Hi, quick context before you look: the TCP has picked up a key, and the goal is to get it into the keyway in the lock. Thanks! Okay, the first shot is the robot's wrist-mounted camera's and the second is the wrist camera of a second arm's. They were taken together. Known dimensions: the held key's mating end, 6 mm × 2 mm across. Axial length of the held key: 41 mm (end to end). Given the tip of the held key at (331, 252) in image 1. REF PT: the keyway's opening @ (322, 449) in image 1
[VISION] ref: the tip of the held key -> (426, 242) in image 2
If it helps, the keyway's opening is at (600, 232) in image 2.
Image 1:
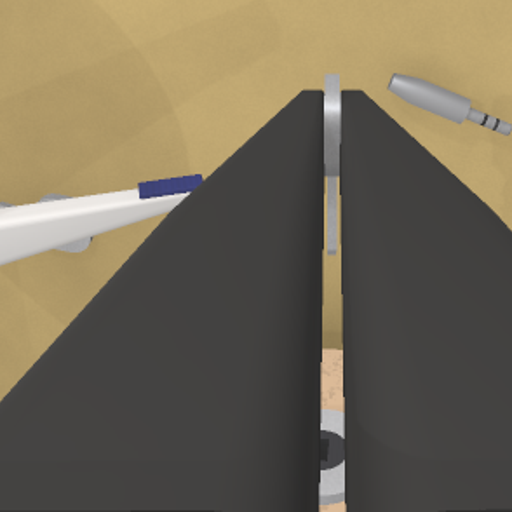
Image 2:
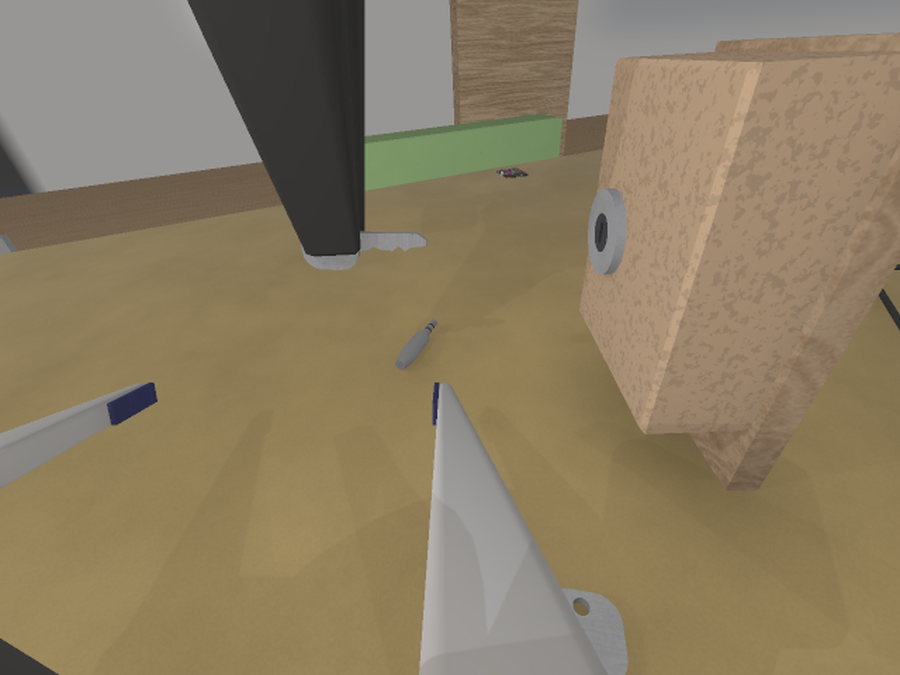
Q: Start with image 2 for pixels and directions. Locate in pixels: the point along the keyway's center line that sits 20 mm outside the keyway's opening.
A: (537, 235)
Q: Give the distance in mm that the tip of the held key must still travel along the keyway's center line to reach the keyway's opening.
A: 55.5 mm
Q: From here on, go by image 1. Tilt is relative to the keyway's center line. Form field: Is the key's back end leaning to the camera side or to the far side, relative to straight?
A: The back end leans 3.5° to the camera side.
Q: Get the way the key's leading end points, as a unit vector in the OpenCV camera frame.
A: [0.00, 0.90, 0.43]
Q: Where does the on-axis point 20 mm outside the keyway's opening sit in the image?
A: (322, 384)
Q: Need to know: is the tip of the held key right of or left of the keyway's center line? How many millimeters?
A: 2.2 mm right
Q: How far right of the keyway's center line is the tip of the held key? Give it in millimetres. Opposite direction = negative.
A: 2.2
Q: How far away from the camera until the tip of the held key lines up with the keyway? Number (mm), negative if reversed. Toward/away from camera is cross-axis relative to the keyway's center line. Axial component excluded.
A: -0.9
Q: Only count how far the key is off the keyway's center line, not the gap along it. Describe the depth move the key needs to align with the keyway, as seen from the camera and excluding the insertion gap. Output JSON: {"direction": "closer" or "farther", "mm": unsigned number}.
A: {"direction": "closer", "mm": 0.9}
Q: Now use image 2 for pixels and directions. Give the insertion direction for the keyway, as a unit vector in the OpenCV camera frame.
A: [1.00, -0.05, -0.03]
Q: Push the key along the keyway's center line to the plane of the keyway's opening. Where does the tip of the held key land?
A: (598, 233)
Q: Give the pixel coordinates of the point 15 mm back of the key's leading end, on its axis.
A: (380, 241)
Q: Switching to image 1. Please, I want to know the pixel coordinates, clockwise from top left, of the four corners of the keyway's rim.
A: (318, 438), (329, 439), (327, 461), (316, 460)
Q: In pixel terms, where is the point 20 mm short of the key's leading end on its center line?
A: (332, 173)
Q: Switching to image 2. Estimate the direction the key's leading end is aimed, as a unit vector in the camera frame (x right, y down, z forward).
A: [1.00, 0.01, 0.00]
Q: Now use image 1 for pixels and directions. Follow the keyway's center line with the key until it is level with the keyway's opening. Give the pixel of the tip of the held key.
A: (332, 446)
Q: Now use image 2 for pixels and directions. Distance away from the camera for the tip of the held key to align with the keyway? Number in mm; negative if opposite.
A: -2.4
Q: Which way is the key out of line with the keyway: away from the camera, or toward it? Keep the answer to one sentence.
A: It is out of line away from the camera.
